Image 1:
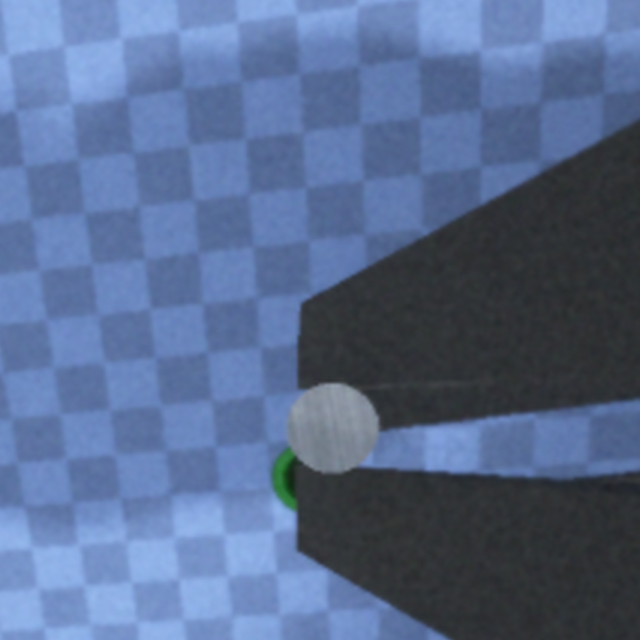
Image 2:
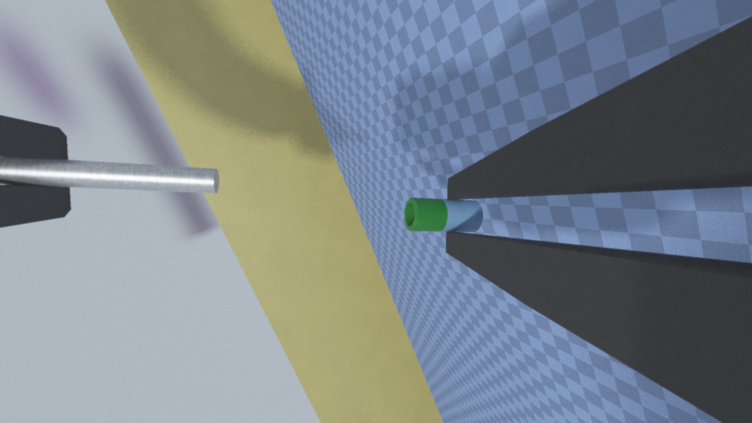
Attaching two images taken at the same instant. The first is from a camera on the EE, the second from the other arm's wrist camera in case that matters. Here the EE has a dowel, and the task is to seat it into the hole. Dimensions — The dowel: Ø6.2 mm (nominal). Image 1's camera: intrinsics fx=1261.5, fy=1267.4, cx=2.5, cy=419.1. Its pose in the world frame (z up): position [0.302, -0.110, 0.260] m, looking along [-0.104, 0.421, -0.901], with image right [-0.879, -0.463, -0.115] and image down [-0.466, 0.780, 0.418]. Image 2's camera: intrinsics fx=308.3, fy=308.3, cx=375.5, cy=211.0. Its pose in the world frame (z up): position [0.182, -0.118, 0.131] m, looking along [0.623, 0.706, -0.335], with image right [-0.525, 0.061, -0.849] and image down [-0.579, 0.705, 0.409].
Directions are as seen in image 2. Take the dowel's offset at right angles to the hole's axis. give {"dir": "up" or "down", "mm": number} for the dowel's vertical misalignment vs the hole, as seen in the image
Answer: {"dir": "up", "mm": 7}
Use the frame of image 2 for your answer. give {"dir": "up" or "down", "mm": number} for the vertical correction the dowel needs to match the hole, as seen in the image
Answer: {"dir": "down", "mm": 7}
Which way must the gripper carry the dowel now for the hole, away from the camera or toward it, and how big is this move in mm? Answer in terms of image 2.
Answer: Away from the camera, 8 mm.
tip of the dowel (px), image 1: (348, 426)
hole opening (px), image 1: (308, 478)
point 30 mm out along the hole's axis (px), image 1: (295, 488)
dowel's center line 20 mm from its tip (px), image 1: (343, 427)
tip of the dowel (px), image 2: (216, 181)
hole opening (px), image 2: (409, 214)
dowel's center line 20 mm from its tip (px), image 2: (122, 176)
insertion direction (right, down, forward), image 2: [0.96, 0.03, 0.27]
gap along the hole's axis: 56 mm
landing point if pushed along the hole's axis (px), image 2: (420, 191)
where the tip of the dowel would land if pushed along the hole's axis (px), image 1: (358, 425)
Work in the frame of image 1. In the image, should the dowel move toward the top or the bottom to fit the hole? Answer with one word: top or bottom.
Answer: bottom
